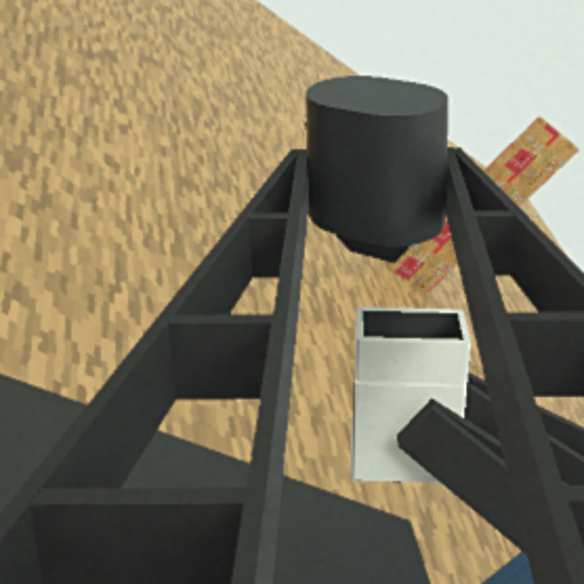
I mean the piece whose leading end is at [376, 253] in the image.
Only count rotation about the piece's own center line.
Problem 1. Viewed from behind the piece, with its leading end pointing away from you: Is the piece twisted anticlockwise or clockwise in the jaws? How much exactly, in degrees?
29.4 degrees clockwise
